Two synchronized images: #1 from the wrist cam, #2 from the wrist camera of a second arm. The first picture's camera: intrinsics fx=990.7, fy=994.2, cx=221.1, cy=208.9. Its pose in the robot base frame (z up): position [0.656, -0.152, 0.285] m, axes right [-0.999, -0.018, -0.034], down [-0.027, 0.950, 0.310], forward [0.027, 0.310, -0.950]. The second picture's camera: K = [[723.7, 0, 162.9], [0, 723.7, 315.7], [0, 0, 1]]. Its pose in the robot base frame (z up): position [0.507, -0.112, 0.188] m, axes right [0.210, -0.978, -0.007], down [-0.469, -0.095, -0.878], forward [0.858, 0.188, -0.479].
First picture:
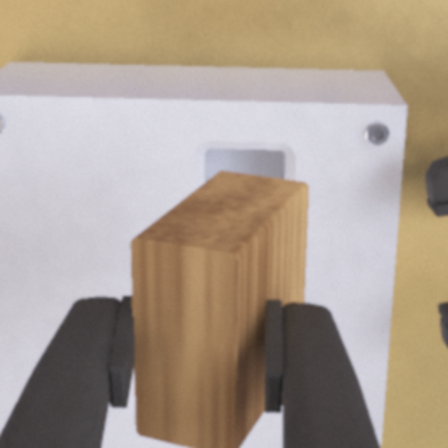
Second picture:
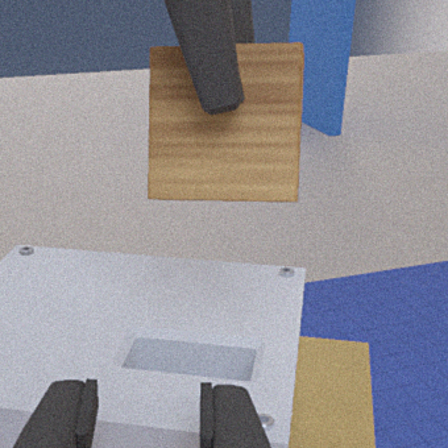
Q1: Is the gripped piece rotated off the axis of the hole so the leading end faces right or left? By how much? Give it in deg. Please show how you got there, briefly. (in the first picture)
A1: Leading end at (260, 265)
30 mm back along its center line: (184, 349)
If it were straight, that would be at (261, 348)
The difference has a component of 77.4 px left
At about 7.49 px/mm, that's 77.4 / 7.49 = 10.3 mm
Its back end leans asin(10.3 / 30) = 20° that way, so its leading end points right
Final answer: right, 20°
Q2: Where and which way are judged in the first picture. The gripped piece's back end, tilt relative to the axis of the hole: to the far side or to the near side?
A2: far side
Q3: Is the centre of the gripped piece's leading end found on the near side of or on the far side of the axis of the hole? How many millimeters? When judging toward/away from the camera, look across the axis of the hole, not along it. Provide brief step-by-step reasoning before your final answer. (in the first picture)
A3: The first picture: leading end at (260, 265), hole at (243, 227)
The second picture: leading end at (224, 200), hole at (190, 352)
Let g be the gap along the axis, d the offset away from the first picture's camera, and s the offset to the right in the first picture
s ≈ 3.3 mm
In the first picture it looks 6.1 mm out along the axis: 0.33 g + 0.94 d - 0.02 s = 6.1
In the second picture it looks 32.3 mm out along the axis: 0.85 g + 0.08 d - 0.51 s = 32.3
Solving: g = 40.7 mm, d = -7.7 mm
Final answer: near side, 7.7 mm
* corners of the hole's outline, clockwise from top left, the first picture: (204, 150), (286, 152), (280, 300), (202, 297)
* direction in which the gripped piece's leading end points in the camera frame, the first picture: [0.38, -0.33, 0.87]
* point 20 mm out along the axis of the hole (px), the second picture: (191, 278)
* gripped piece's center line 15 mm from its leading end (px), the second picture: (226, 128)
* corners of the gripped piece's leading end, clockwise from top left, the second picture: (146, 199), (296, 201), (298, 202), (162, 200)
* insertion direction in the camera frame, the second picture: [0.01, 0.88, 0.48]
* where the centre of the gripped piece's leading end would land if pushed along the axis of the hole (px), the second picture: (218, 362)
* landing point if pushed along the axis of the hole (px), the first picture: (260, 191)
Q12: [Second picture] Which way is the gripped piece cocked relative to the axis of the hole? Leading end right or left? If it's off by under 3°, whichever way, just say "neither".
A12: neither
